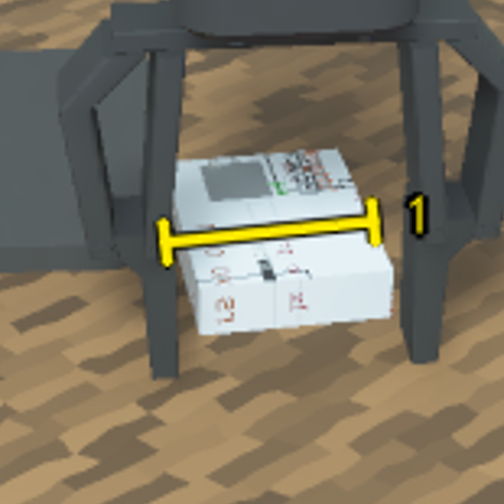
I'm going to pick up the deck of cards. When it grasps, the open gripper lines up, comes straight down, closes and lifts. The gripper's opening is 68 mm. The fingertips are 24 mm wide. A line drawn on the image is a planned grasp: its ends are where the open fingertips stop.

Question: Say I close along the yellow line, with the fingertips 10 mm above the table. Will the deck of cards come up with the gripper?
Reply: Yes
